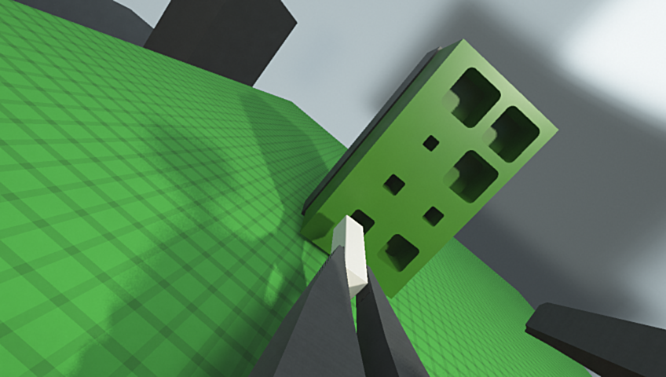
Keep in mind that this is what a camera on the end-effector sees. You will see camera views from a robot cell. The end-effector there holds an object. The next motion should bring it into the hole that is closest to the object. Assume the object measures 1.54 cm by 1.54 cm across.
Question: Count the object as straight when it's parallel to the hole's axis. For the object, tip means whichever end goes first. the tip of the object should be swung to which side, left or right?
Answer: left
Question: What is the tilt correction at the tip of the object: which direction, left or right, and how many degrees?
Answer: Left, 2°
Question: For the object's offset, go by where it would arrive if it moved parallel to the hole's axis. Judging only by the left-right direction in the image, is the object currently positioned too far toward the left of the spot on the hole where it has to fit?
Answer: Yes
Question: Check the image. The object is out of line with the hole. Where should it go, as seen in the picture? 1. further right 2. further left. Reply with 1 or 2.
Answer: 1
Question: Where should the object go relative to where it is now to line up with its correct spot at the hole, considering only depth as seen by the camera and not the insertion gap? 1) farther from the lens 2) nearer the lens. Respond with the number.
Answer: 1
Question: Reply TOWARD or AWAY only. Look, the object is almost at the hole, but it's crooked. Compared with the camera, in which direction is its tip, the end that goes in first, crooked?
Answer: TOWARD
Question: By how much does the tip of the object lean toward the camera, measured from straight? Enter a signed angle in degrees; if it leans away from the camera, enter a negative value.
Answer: 3°
